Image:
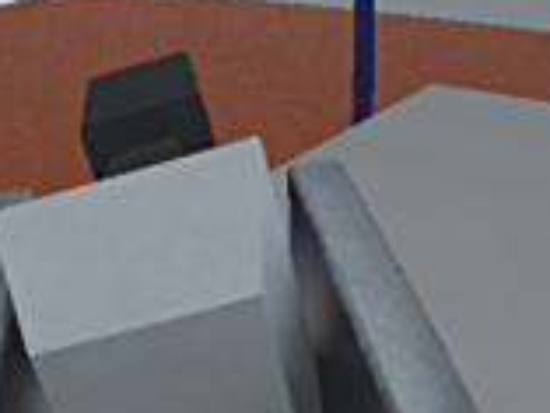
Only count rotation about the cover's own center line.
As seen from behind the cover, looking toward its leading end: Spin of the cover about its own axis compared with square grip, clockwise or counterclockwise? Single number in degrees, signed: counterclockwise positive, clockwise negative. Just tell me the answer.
+11
